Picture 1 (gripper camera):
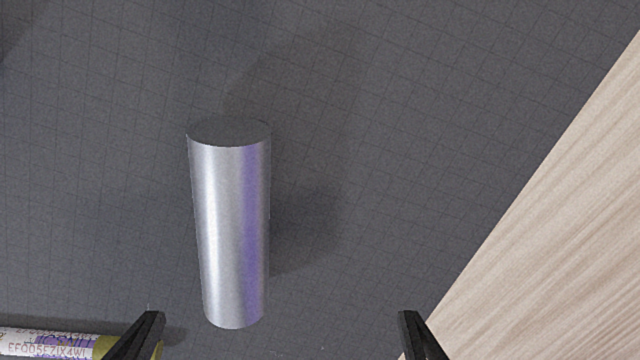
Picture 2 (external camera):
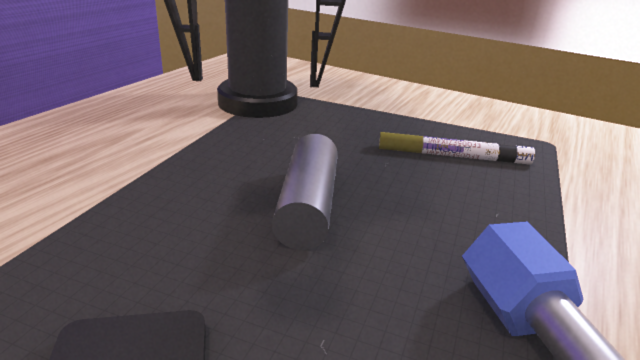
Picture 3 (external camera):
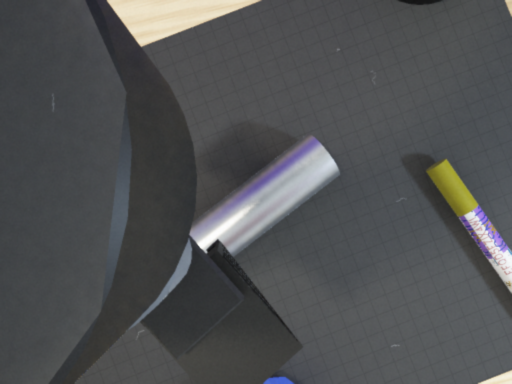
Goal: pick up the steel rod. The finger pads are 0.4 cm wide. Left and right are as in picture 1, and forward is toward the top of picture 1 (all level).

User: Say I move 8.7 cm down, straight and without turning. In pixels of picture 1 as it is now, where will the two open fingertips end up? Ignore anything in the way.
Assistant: [230, 169] and [363, 169]

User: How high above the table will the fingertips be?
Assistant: 1.8 cm

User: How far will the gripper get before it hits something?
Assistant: About 6.9 cm

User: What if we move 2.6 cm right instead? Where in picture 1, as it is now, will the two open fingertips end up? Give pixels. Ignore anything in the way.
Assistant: [261, 315] and [492, 315]

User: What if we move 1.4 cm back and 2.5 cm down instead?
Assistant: [199, 287] and [380, 286]

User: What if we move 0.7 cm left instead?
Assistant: [141, 315] and [372, 315]

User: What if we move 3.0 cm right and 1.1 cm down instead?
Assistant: [280, 285] and [490, 285]
